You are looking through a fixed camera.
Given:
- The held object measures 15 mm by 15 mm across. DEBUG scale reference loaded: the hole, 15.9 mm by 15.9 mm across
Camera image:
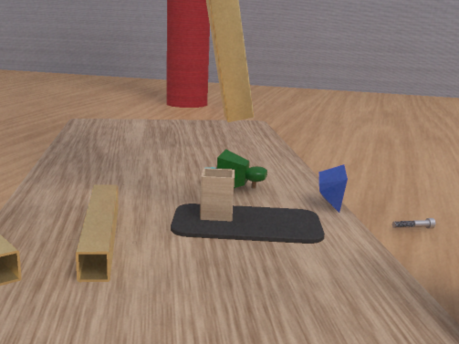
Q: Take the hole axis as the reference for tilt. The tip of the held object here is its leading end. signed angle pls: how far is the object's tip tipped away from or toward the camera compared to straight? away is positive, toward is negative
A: +8°
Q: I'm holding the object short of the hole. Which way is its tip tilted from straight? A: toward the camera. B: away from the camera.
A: B
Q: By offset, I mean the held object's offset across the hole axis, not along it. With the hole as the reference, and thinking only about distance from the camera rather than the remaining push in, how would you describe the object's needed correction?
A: Closer to the camera
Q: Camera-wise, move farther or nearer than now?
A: Nearer
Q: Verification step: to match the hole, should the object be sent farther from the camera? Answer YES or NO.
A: NO
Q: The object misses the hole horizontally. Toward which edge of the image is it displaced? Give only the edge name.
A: right
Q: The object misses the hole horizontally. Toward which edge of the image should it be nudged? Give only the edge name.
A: left
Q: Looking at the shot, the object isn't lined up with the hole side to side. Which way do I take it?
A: Left
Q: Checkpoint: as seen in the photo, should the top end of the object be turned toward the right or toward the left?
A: right
